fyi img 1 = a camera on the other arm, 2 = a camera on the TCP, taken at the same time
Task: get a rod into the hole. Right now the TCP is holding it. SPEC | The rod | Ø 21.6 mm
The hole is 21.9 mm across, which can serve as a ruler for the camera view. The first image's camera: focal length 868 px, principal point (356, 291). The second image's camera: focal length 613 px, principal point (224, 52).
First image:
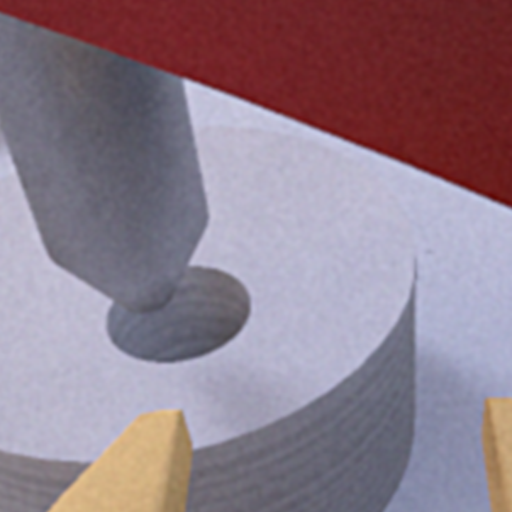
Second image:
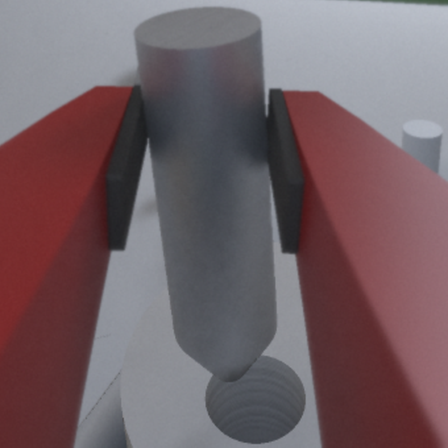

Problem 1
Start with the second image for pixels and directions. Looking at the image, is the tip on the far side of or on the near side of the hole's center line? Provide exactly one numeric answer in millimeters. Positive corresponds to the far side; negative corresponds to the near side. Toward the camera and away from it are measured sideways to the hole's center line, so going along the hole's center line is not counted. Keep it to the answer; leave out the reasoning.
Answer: 1.1

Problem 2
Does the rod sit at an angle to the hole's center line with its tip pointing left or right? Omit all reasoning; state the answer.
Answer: right

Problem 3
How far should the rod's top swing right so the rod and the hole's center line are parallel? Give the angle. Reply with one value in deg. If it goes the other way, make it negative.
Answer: 2

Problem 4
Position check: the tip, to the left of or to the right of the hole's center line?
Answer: left
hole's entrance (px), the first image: (179, 311)
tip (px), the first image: (147, 296)
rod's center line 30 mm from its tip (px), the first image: (95, 110)
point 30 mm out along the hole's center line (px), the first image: (139, 137)
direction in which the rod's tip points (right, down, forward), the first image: [0.04, 0.74, 0.67]
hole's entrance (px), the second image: (255, 395)
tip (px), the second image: (229, 368)
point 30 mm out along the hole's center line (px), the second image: (251, 286)
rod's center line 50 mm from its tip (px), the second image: (211, 168)
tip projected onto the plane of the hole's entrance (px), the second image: (231, 392)
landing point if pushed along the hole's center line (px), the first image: (156, 333)

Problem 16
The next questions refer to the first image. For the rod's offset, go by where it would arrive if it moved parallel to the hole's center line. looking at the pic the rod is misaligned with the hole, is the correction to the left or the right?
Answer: to the right

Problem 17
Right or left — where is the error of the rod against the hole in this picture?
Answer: Left
